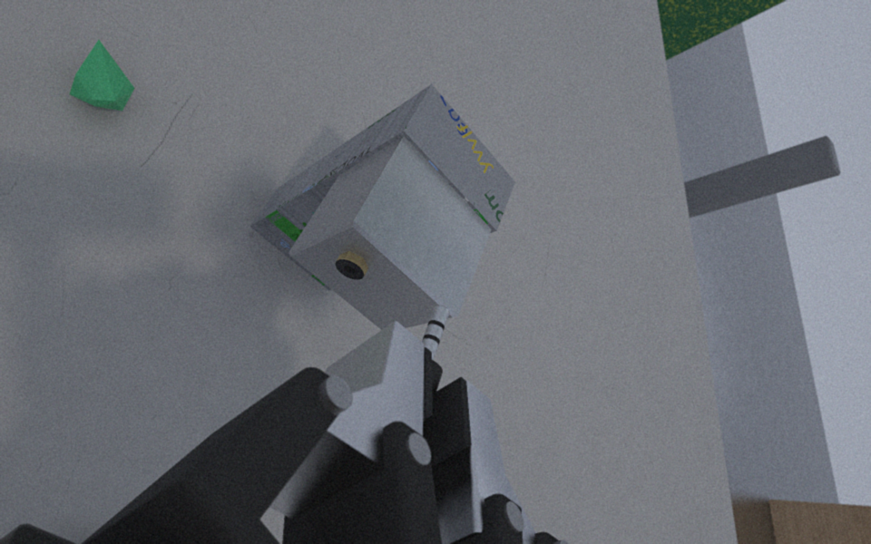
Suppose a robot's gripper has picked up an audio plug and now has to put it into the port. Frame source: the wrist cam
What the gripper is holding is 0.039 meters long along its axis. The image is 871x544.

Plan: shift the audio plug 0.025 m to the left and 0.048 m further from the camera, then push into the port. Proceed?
No. Tilt the audio plug's rear end 2.6 degrees to the left, pivoting on its tip. Then make that move, and slide it straight in.

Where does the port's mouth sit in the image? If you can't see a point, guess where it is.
(349, 269)

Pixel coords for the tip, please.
(442, 308)

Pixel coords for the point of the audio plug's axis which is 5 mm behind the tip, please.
(435, 328)

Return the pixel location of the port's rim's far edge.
(348, 272)

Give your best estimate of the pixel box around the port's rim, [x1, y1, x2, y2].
[343, 265, 355, 273]

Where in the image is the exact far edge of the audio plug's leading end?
(440, 311)

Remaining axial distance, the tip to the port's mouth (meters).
0.027 m

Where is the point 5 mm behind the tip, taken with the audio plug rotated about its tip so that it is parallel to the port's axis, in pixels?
(434, 328)

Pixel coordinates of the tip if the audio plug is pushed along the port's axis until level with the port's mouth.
(478, 219)

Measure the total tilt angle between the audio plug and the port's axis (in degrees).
3.1
